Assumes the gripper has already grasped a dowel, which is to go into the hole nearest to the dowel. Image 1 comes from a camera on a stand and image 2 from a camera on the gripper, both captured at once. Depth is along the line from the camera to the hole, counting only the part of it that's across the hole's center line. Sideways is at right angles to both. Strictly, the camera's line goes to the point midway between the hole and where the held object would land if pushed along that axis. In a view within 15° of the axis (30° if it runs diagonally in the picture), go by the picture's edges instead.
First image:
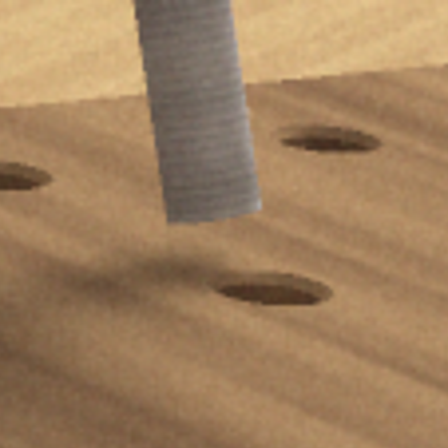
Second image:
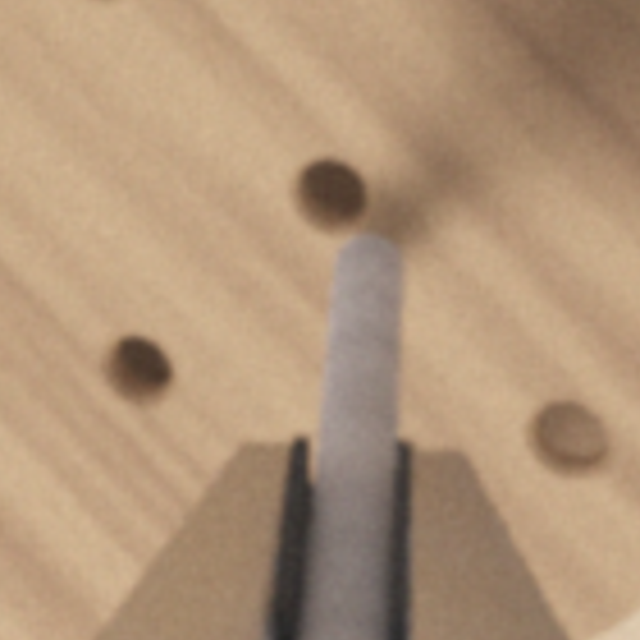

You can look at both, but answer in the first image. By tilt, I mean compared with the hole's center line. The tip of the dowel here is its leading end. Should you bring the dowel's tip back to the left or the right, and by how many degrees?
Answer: The left, 14°
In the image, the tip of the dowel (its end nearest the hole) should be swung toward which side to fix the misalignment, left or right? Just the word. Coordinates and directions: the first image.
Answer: left
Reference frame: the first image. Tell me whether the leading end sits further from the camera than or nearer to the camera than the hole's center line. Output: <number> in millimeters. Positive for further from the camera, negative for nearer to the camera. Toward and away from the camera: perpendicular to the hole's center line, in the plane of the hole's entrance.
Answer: 4.3
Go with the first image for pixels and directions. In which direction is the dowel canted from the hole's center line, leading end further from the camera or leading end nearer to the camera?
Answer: nearer
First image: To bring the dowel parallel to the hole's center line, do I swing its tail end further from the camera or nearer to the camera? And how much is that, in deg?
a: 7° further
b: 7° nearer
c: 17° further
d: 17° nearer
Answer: b
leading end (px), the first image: (214, 215)
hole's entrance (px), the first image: (270, 288)
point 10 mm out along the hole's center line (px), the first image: (287, 115)
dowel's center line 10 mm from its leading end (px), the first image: (188, 40)
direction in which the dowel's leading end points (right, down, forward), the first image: [0.15, 0.95, 0.26]
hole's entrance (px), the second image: (330, 195)
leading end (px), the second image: (369, 265)
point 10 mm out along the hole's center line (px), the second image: (288, 257)
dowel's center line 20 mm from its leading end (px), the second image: (357, 443)
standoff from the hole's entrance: 2.8 mm
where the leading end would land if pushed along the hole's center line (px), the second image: (380, 247)
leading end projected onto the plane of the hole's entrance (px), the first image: (210, 262)
